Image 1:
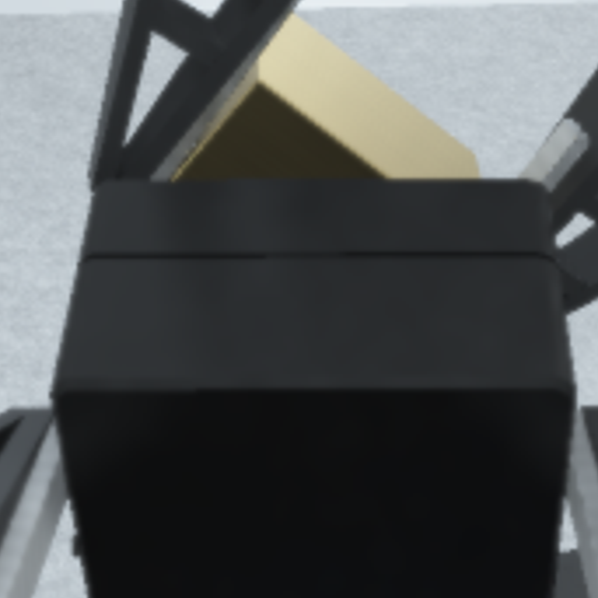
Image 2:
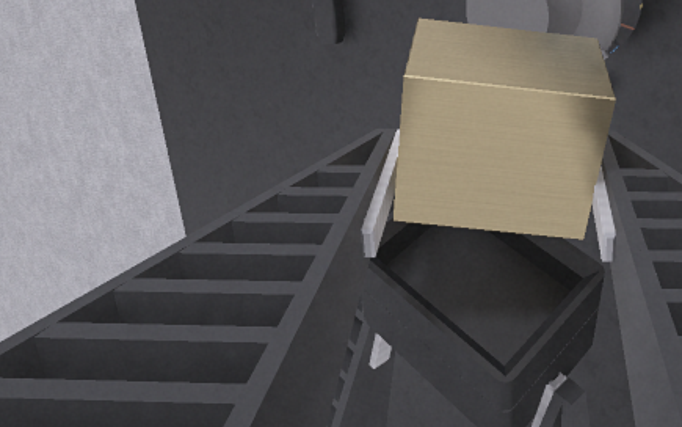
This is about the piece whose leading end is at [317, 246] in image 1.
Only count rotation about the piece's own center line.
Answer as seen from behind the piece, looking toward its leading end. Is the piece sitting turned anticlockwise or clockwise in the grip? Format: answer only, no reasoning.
anticlockwise
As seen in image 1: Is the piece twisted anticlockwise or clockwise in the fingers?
clockwise
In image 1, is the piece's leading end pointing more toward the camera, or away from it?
toward
